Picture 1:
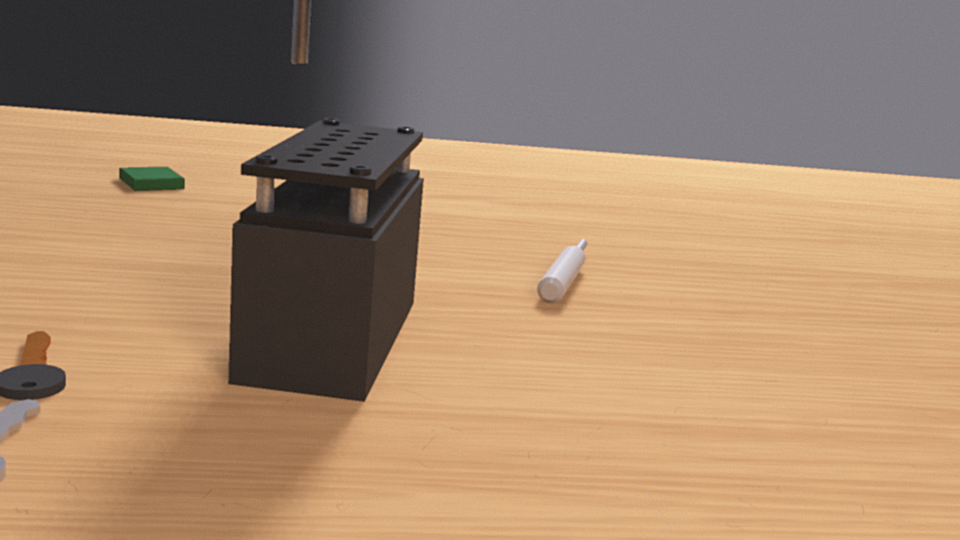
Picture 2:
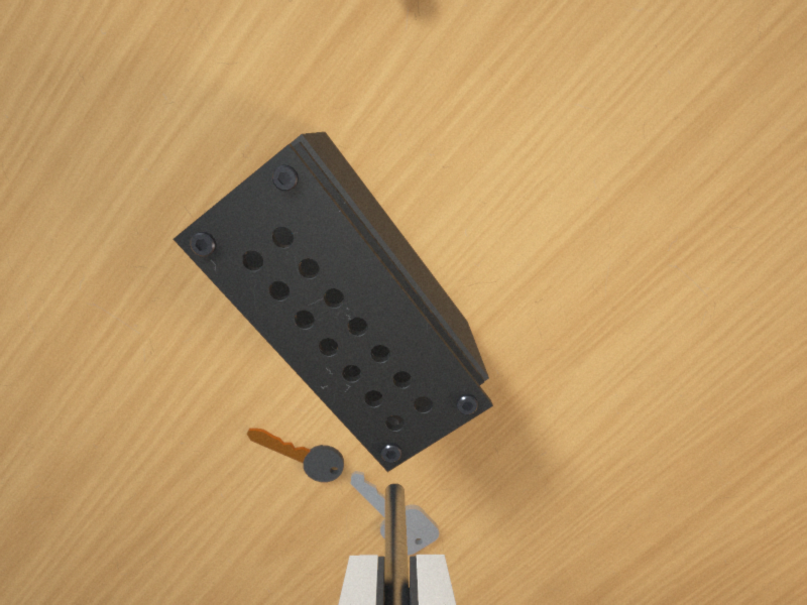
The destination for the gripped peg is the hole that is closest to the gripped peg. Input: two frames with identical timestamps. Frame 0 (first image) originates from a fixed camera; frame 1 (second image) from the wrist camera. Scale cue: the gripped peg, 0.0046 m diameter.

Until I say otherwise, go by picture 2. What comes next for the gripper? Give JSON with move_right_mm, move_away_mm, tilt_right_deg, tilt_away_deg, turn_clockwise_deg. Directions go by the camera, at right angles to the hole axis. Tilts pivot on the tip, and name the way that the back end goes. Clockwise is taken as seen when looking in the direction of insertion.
{"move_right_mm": 0.2, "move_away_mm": -0.1, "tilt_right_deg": -1, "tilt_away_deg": 0, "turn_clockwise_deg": 0}
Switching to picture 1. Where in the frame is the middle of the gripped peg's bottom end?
[299, 63]
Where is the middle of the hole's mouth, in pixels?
[295, 161]
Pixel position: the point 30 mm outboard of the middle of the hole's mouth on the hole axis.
[300, 54]
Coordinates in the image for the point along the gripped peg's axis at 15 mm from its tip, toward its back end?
[302, 8]
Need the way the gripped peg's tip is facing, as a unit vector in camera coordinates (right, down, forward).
[-0.11, 0.95, 0.30]
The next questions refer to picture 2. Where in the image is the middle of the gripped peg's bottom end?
[394, 490]
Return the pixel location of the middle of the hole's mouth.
[394, 423]
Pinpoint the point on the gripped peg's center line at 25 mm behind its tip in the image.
[396, 583]
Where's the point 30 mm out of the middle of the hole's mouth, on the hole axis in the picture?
[395, 497]
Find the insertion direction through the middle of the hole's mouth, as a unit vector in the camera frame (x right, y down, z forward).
[-0.02, -0.34, 0.94]
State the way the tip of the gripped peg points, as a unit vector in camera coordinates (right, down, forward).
[-0.03, -0.34, 0.94]
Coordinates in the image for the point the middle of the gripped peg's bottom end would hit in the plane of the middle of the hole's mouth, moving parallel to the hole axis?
[394, 423]
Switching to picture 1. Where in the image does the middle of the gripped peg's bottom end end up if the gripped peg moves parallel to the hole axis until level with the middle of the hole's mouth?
[295, 160]
